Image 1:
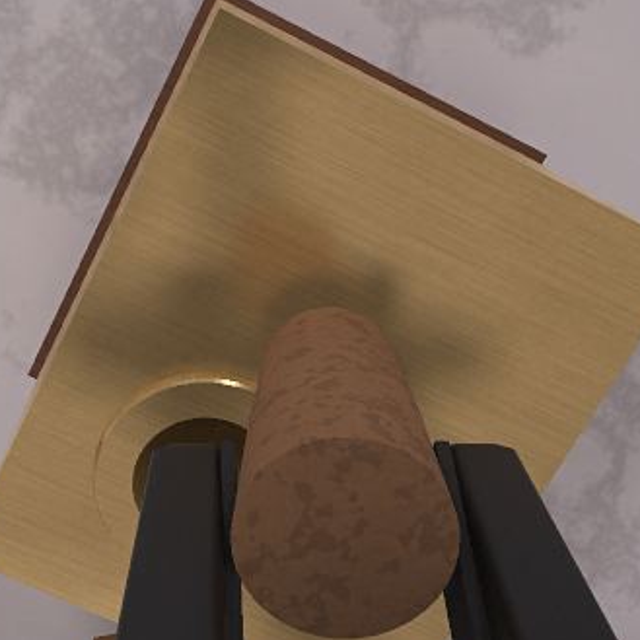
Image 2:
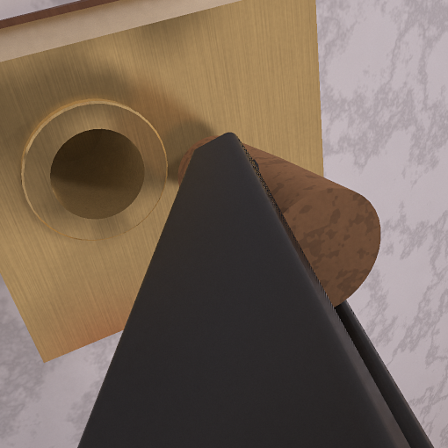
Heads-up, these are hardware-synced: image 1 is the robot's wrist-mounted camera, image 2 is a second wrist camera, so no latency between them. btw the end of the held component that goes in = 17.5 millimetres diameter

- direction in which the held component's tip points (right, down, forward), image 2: [-0.33, -0.38, 0.87]
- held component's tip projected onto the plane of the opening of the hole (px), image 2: (205, 166)
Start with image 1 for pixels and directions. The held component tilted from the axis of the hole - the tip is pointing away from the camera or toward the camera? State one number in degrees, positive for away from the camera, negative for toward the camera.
0.0
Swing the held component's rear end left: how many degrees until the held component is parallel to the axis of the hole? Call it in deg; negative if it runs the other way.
-4.1
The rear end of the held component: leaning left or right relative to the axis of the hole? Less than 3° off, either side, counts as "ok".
left
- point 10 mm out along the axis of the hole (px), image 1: (204, 524)
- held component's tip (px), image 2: (214, 173)
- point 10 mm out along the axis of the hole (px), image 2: (111, 194)
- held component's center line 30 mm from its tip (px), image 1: (339, 491)
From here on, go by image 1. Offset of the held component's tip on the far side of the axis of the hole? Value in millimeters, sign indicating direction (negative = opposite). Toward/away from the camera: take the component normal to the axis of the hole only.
-15.3
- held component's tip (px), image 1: (328, 370)
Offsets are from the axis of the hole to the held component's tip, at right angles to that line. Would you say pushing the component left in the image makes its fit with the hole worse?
No
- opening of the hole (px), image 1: (205, 485)
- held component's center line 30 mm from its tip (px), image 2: (288, 230)
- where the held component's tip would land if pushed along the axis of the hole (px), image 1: (324, 356)
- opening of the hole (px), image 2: (99, 175)
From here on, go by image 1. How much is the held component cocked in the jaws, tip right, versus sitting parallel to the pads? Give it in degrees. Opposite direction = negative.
5.6
